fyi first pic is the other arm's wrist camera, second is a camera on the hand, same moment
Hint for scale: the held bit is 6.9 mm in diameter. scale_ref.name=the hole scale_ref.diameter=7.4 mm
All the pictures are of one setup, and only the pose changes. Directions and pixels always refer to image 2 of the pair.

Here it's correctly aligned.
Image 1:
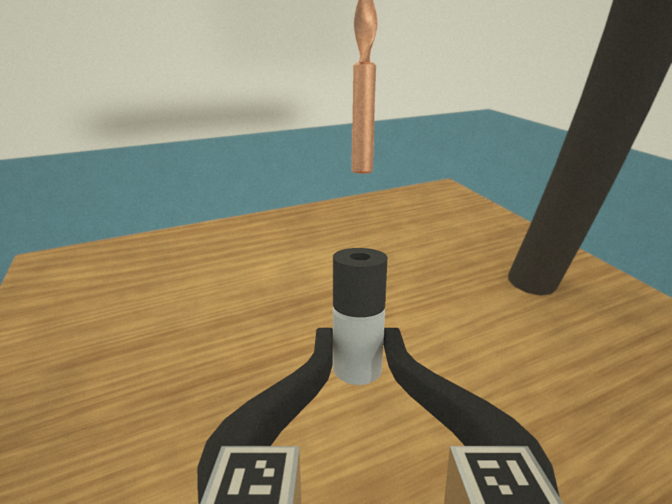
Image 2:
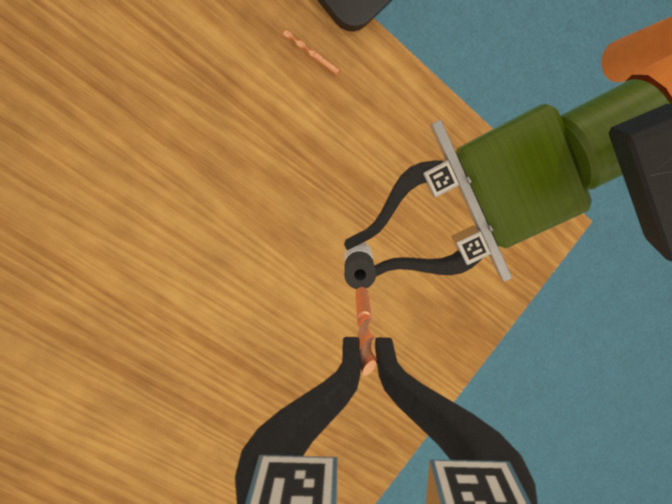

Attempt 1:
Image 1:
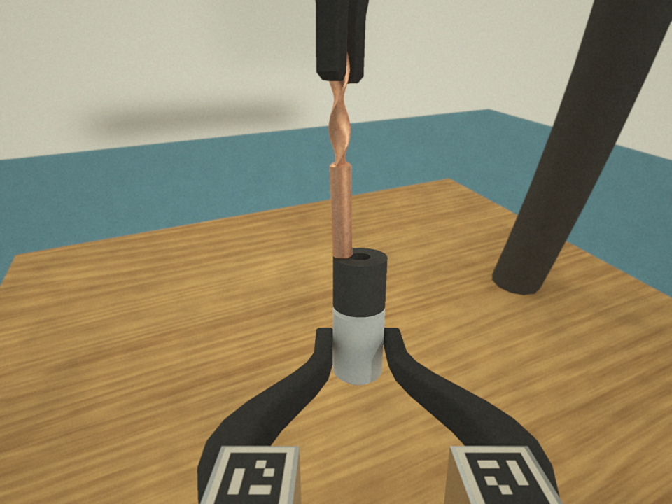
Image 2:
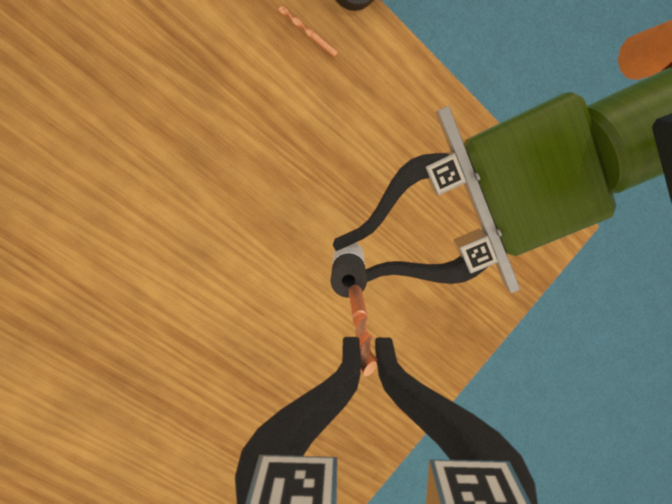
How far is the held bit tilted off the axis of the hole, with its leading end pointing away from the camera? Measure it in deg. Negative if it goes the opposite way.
0
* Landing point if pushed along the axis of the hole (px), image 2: [355, 290]
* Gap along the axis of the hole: 0.3 mm
